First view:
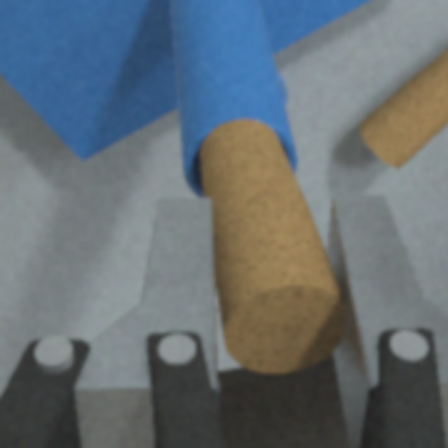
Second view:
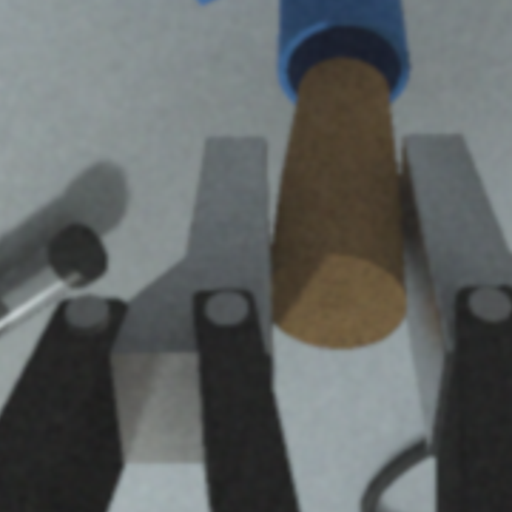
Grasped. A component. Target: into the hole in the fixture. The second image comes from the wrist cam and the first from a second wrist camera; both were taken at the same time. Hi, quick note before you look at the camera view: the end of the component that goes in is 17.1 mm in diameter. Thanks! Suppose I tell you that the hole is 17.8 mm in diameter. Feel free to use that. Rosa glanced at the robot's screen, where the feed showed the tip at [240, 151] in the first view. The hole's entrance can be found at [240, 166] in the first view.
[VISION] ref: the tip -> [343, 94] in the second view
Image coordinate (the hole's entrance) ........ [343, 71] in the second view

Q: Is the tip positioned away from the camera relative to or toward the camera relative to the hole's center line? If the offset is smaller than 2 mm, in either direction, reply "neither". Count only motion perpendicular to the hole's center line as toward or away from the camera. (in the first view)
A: Toward
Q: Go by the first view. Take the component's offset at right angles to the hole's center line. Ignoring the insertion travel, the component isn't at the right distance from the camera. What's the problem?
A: It's too close to the camera.
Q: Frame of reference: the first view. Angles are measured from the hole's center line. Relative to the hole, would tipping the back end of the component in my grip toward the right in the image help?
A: No
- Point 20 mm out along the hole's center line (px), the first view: [252, 244]
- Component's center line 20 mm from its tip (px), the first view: [260, 227]
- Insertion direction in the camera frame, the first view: [-0.07, -0.57, 0.82]
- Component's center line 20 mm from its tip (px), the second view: [339, 183]
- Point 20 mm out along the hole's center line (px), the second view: [348, 159]
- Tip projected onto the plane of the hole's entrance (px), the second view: [343, 91]
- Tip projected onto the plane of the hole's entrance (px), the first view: [239, 149]
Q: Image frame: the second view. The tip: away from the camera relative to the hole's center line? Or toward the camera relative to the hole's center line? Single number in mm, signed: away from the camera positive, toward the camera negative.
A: 4.0
